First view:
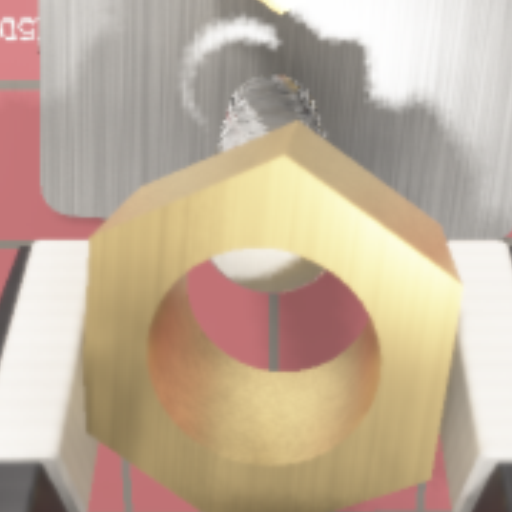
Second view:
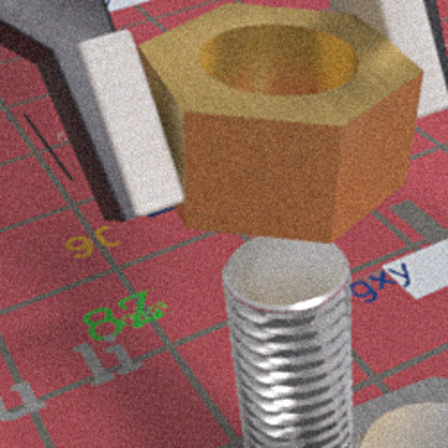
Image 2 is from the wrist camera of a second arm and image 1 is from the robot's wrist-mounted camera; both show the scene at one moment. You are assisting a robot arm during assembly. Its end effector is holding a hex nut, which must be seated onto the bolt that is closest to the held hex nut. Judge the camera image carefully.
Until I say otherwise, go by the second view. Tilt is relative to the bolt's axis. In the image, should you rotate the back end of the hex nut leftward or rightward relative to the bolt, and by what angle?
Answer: Leftward, 6°
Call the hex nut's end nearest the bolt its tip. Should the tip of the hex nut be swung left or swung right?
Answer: It should be swung right.
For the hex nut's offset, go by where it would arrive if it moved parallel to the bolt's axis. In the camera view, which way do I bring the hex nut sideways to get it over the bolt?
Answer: To the right
